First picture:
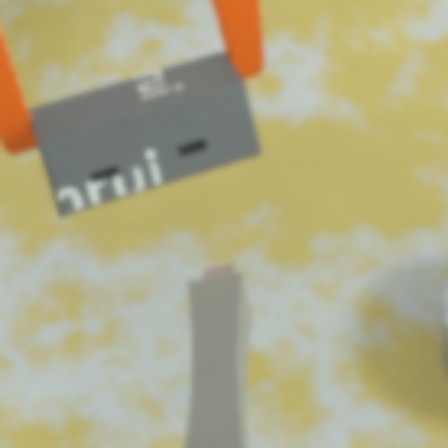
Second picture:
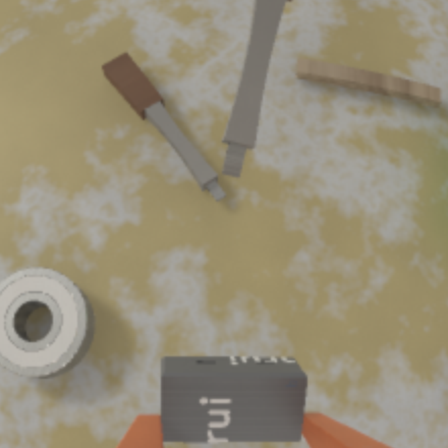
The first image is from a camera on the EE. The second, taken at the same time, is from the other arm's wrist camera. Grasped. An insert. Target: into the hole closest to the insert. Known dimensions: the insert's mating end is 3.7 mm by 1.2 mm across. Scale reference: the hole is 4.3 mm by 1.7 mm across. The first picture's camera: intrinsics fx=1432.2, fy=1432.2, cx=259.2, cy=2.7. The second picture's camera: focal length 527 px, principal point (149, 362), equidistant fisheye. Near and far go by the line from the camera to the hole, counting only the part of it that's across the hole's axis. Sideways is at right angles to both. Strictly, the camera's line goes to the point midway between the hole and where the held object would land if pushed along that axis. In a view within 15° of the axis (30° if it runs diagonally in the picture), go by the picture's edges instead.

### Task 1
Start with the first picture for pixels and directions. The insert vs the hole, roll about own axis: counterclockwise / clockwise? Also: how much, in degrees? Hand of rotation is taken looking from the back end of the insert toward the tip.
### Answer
Hard to tell from this view: probably between 19° clockwise and 14° counterclockwise. A closer look or another angle would help.
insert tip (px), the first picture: (220, 270)
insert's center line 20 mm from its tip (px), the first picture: (219, 365)

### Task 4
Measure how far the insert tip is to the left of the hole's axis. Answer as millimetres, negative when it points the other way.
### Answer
3.8

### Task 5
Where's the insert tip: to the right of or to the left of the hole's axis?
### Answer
left
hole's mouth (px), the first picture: (192, 147)

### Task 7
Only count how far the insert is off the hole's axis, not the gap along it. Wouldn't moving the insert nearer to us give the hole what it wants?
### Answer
No

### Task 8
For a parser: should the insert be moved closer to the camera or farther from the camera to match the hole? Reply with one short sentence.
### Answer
It should be moved farther from the camera.
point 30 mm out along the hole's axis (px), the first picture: (235, 231)

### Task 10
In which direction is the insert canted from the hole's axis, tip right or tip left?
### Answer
right

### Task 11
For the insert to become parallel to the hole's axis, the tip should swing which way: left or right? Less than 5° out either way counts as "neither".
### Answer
left
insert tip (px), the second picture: (230, 175)
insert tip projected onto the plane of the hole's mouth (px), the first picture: (164, 150)

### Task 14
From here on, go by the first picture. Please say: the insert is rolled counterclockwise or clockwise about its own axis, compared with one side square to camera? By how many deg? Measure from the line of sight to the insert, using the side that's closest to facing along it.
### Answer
Unclear from this view: somewhere between 0° and 33° counterclockwise. A closer look or another angle would help.
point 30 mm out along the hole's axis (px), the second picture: (209, 224)
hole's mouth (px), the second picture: (206, 362)
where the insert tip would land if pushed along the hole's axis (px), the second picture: (225, 363)
